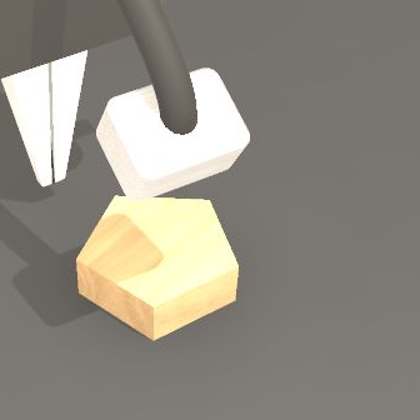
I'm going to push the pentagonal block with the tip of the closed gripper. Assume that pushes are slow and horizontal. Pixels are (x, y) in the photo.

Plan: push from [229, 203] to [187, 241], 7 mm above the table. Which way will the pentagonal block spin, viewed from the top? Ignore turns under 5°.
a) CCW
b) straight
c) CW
b
